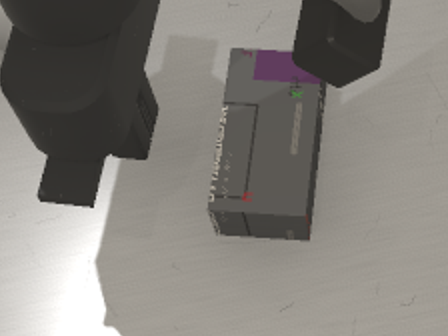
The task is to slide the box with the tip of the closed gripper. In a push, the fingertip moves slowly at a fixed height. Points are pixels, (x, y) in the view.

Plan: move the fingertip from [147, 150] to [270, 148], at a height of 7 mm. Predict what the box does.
It slides along with almost no turn.

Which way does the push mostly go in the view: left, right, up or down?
right
